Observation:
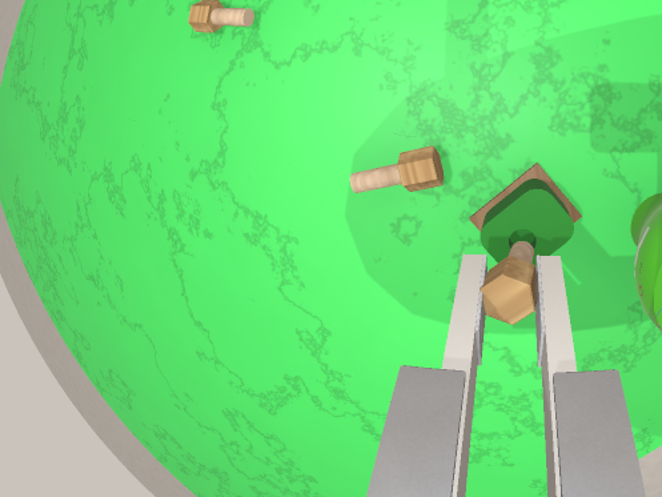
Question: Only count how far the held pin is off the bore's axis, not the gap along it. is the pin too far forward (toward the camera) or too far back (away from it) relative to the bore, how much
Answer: too far back, 3.4 mm
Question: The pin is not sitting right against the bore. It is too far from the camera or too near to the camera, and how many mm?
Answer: Too far from the camera, by 3.4 mm.
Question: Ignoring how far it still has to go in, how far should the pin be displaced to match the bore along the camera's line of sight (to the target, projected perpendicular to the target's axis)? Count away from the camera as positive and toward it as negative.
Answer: -3.4 mm
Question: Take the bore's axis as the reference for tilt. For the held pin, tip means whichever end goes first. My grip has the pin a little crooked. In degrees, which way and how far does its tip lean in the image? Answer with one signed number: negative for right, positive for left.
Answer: -7°
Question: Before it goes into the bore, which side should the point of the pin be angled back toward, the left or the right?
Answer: It should be angled back toward the left.
